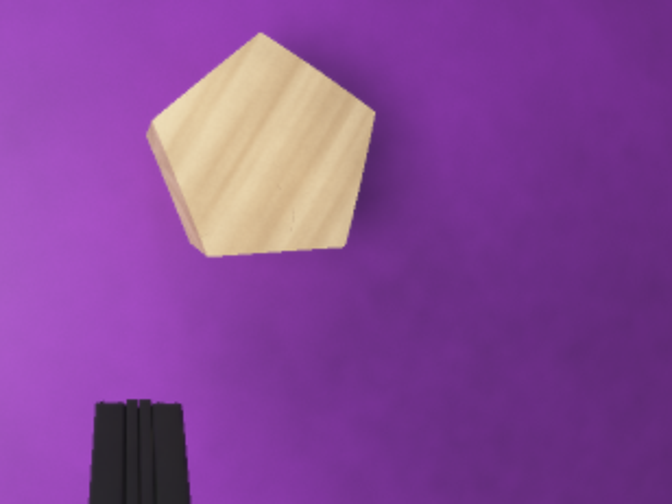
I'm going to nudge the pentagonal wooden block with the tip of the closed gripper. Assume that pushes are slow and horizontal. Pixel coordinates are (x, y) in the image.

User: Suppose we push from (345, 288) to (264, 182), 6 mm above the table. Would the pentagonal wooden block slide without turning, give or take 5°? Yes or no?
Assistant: Yes
